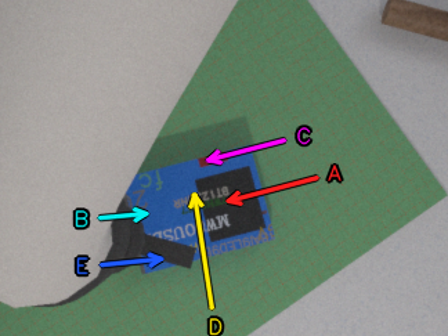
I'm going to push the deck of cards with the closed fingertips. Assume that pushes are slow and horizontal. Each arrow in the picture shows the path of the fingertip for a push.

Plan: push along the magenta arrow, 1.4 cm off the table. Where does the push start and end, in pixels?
From (284, 140) to (208, 160)

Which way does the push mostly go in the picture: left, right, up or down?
left

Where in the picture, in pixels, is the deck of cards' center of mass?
(196, 209)

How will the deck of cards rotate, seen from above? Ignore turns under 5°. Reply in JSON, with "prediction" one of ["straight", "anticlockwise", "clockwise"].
{"prediction": "anticlockwise"}
